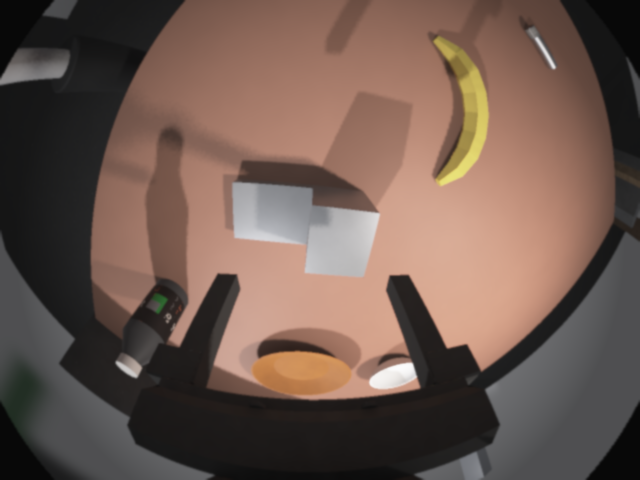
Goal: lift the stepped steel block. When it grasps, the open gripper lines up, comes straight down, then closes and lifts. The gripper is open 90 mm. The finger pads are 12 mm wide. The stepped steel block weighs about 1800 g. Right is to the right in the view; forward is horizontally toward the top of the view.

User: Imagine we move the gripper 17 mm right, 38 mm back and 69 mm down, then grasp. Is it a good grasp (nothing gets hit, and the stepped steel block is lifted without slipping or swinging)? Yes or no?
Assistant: No
